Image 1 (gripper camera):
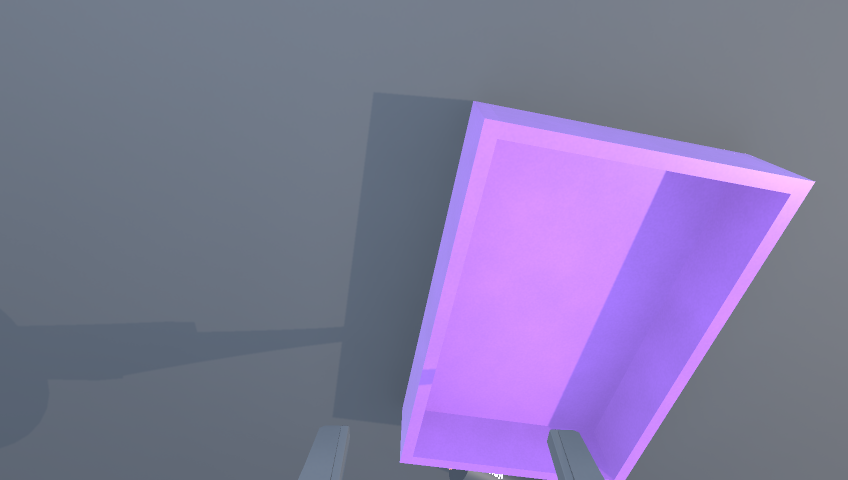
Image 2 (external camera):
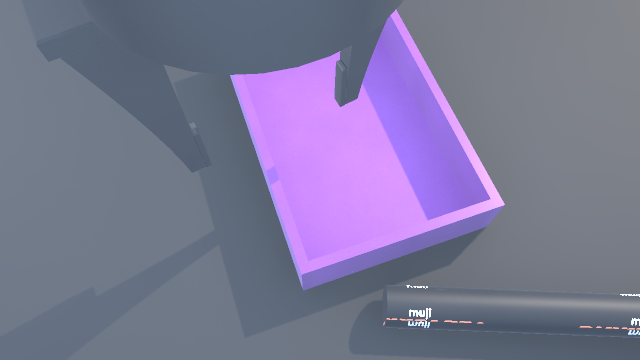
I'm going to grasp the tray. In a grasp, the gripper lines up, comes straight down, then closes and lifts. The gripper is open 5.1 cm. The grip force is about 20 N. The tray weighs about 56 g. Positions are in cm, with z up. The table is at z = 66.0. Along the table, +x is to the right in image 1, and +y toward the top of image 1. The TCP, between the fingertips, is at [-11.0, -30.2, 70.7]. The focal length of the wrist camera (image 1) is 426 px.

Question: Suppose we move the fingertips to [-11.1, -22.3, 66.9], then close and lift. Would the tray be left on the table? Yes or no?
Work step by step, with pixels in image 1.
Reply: Open fingertips: [340, 84] and [542, 91]
Their height above the table: 0.9 cm
Way in: clear.
Between the pads: nothing. They close 0.2 cm to the side of it.
Answer: Yes
